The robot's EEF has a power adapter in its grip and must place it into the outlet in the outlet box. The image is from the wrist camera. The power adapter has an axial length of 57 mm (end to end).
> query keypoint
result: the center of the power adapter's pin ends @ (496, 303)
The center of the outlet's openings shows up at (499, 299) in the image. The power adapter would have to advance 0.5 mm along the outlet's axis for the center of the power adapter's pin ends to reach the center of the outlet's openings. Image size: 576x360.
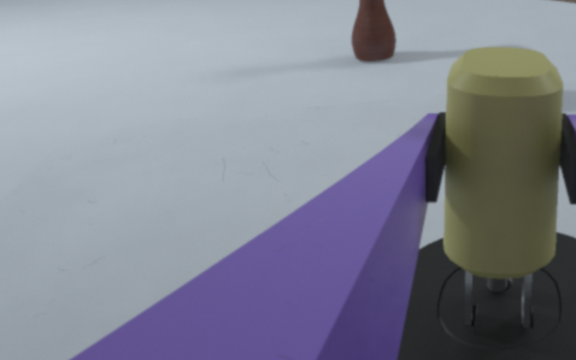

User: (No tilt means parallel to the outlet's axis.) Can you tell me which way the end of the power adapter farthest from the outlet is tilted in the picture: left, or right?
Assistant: Right
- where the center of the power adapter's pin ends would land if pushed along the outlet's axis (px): (497, 305)
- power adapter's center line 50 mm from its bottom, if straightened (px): (493, 96)

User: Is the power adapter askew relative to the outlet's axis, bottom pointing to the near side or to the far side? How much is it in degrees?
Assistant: near side, 3 degrees

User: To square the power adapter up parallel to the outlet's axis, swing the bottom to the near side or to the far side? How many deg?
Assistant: far side, 3 degrees

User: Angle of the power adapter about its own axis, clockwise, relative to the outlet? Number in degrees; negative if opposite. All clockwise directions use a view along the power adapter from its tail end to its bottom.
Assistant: -2
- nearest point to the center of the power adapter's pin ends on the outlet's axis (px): (499, 297)

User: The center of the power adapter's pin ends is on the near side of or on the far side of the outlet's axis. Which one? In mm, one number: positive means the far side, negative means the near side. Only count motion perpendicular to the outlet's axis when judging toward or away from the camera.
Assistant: -2.0
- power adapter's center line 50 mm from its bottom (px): (503, 93)
